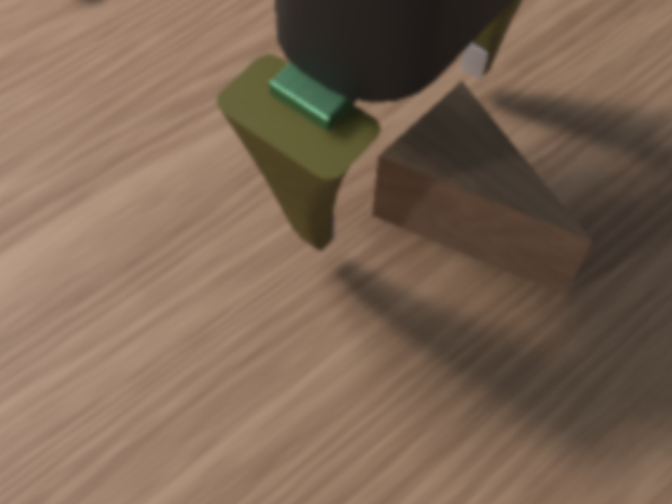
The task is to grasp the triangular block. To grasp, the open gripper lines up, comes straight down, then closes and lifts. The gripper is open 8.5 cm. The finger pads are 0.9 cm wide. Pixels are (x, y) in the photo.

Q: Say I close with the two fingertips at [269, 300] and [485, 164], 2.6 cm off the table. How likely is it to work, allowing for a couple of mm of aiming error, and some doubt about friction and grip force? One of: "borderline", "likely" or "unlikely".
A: unlikely
